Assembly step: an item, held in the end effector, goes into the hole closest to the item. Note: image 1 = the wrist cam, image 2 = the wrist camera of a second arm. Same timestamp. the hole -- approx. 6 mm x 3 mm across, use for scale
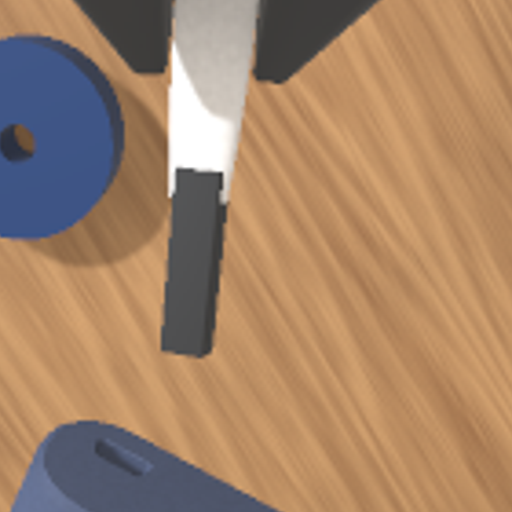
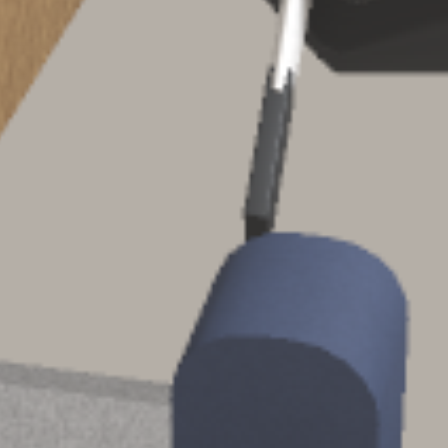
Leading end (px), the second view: (257, 232)
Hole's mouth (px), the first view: (122, 458)
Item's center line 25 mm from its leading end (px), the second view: (290, 33)
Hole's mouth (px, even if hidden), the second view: (281, 301)

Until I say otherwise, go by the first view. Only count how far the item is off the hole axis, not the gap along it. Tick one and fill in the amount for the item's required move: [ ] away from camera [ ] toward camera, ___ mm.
Toward camera, 4.6 mm
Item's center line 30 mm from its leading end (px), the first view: (213, 34)
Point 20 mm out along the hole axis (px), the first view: (200, 296)
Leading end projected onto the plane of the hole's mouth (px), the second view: (229, 300)
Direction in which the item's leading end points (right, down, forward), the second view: [-0.10, 0.83, -0.55]

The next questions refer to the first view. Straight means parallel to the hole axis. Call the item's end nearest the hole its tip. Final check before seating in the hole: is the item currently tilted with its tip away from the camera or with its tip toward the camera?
It is tilted with its tip 5.6° toward the camera.

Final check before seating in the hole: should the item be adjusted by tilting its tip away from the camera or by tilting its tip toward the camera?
It should be adjusted by tilting its tip 5.6° away from the camera.
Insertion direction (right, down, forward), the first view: [-0.34, 0.76, 0.56]
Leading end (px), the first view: (184, 351)
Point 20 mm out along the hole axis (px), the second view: (323, 187)
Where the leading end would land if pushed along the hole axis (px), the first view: (140, 439)
